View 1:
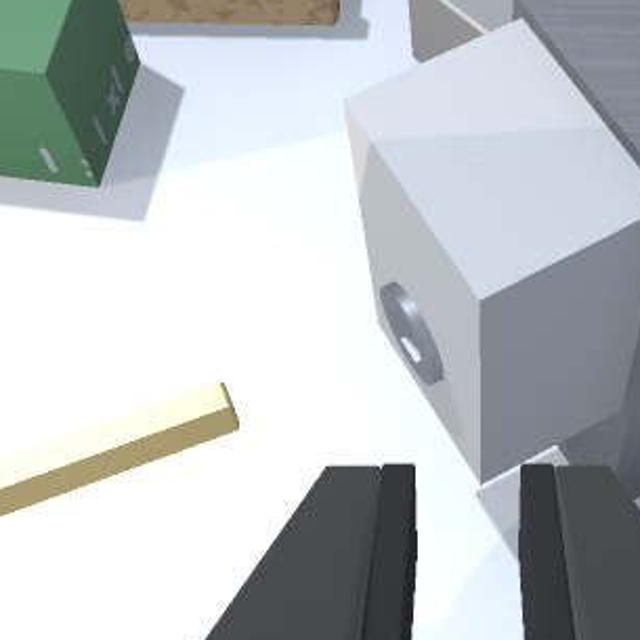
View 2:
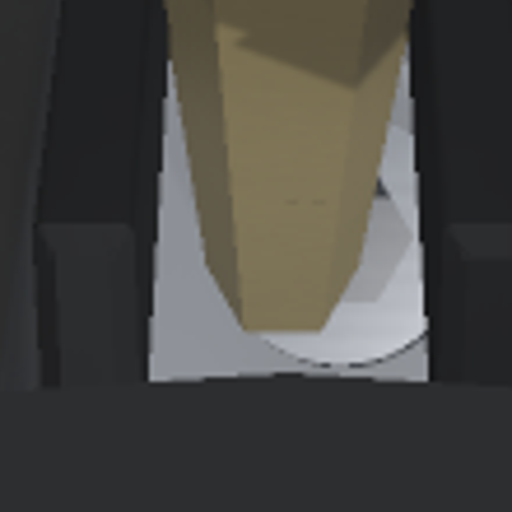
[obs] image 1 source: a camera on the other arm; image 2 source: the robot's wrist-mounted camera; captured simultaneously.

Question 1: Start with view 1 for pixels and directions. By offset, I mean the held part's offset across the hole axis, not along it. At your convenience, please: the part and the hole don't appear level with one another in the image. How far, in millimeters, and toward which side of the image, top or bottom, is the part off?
Toward the top, 2.0 mm
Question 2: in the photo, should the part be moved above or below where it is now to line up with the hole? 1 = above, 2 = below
2
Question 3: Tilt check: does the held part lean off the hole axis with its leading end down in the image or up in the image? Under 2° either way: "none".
down
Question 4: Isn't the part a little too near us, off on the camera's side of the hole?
Yes
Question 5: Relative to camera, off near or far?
Near
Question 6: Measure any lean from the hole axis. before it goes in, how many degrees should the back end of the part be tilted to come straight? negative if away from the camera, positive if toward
+4°
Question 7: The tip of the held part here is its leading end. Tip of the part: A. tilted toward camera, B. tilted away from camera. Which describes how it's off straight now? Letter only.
A
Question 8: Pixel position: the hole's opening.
(406, 336)
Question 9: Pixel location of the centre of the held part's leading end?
(232, 404)
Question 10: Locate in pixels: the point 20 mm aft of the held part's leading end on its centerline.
(56, 467)
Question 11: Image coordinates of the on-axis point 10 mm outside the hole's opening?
(330, 375)
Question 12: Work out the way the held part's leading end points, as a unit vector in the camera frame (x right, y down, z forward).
[0.93, -0.35, 0.13]
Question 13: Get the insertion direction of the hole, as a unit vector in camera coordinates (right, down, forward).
[0.87, -0.46, 0.19]
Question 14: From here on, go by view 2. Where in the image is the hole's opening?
(340, 237)
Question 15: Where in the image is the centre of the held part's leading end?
(282, 266)
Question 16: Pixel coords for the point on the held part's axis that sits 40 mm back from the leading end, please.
(286, 88)
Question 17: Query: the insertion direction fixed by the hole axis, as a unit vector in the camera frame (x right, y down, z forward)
[0.14, 0.27, 0.95]
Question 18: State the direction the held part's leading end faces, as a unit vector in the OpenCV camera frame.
[0.00, 0.28, 0.96]
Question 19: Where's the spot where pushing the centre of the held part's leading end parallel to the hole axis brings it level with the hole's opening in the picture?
(341, 319)
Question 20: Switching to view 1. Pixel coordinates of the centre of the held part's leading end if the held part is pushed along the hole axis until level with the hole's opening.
(404, 318)
